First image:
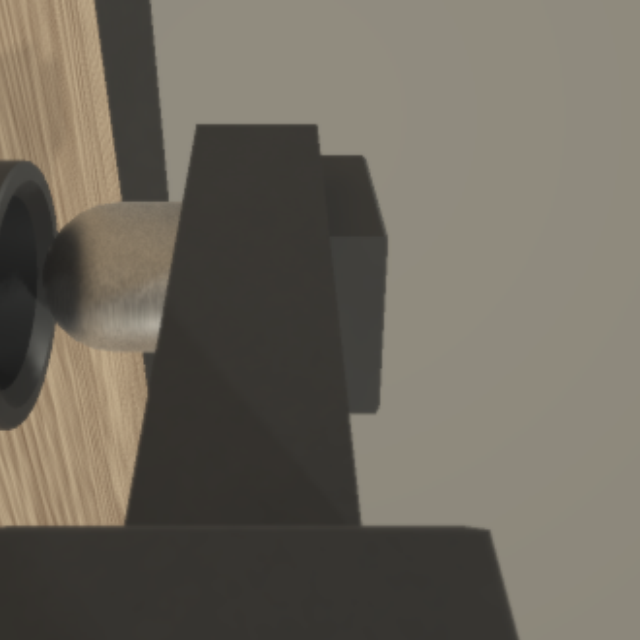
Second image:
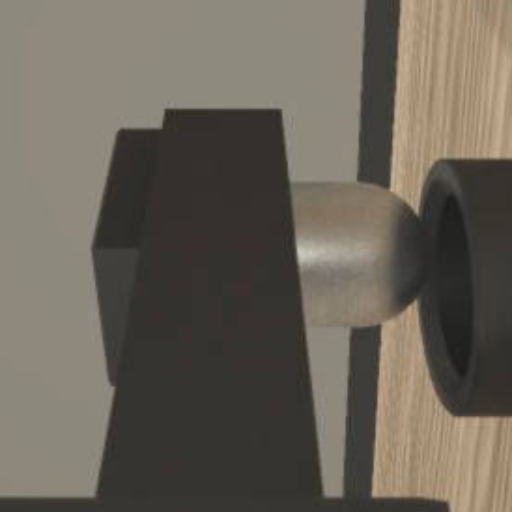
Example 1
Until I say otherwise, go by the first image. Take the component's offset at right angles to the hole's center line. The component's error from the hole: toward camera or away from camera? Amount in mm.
Away from camera, 4.5 mm.

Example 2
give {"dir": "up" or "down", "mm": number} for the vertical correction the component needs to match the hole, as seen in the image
{"dir": "down", "mm": 1.9}

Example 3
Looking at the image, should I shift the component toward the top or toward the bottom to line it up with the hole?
Shift it toward the bottom of the image.

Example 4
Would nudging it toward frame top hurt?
Yes
